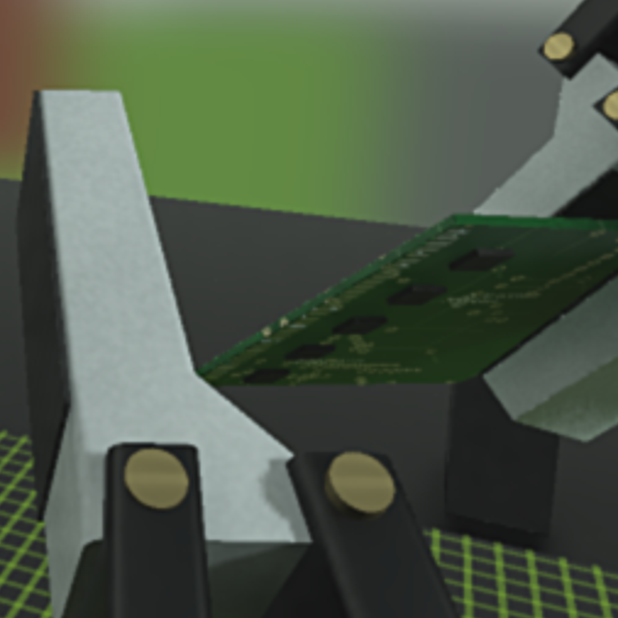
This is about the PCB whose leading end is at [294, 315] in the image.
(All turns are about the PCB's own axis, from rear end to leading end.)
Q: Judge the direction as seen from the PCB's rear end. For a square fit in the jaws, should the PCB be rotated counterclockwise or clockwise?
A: Clockwise
